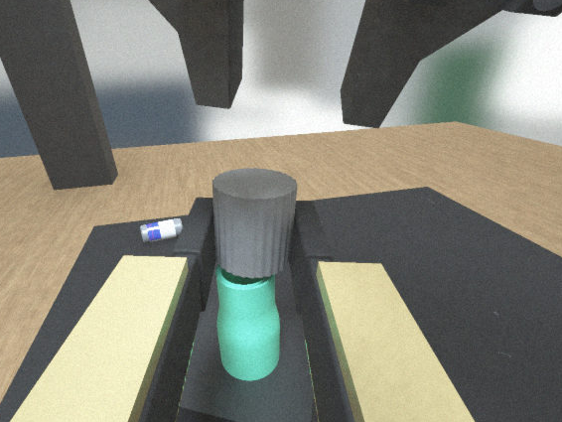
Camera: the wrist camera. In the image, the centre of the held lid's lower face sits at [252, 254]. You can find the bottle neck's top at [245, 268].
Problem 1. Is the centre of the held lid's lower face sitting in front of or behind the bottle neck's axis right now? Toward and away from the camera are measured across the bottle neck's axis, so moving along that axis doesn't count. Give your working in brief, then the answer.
Leading end at [252, 254], bottle neck at [245, 268]
Gap along the axis ≈ 5.5 mm
Pushed straight on, it lands at [253, 265]
Its miss has a component of 3.1 px away from the viewer
Scale that way ≈ 1.45 px/mm
Offset = 3.1 / 1.45 = 2.1 mm
Answer: behind

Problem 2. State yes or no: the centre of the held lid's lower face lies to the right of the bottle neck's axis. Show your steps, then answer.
Leading end at [252, 254], bottle neck at [245, 268]
Gap along the axis ≈ 5.5 mm
Pushed straight on, it lands at [253, 265]
Its miss has a component of 8.0 px to the right
Scale that way ≈ 2.37 px/mm
Offset = 8.0 / 2.37 = 3.4 mm
Answer: yes

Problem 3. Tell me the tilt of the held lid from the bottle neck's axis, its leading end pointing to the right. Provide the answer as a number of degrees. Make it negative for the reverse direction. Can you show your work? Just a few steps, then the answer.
Leading end at [252, 254]
30 mm back along its center line: [254, 186]
If it were straight, that would be at [249, 186]
The difference has a component of 4.9 px to the right
At about 2.75 px/mm, that's 4.9 / 2.75 = 1.8 mm
Its top leans asin(1.8 / 30) = 3° that way, so its leading end points to the left
Answer: -3
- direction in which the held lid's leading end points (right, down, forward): [-0.03, 0.86, 0.51]
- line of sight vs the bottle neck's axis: 52°
